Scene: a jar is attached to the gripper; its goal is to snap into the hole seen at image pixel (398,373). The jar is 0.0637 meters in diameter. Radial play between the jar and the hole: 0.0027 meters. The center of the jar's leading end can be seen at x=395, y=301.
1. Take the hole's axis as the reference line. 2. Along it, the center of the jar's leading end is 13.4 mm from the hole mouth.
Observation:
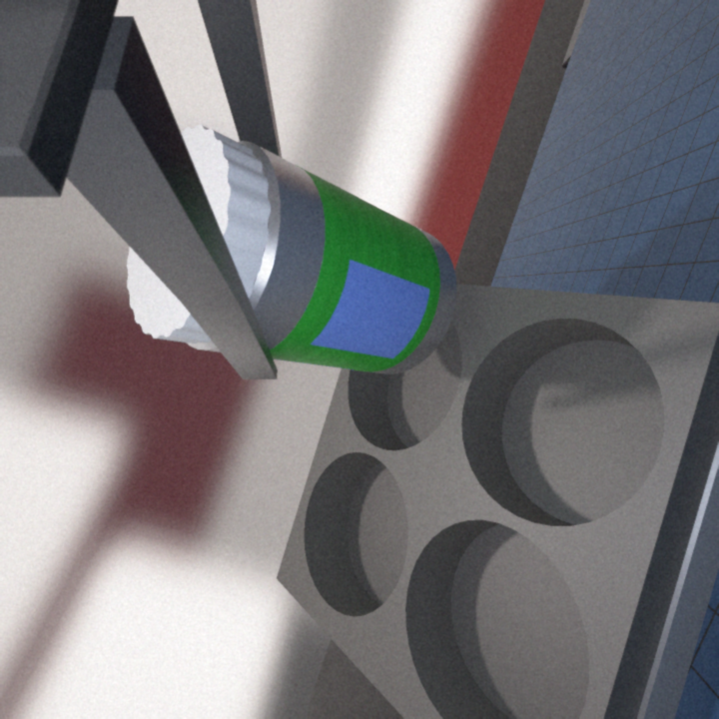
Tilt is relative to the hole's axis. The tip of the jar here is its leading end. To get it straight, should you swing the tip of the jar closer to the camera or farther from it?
closer
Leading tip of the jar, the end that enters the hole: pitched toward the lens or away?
Away
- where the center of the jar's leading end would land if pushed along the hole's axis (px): x=416, y=311
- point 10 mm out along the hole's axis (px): x=383, y=368
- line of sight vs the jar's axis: 41 degrees
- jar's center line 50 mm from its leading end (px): x=309, y=275
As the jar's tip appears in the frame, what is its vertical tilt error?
Tip tilted up
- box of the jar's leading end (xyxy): [347, 234, 454, 369]
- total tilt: 9 degrees
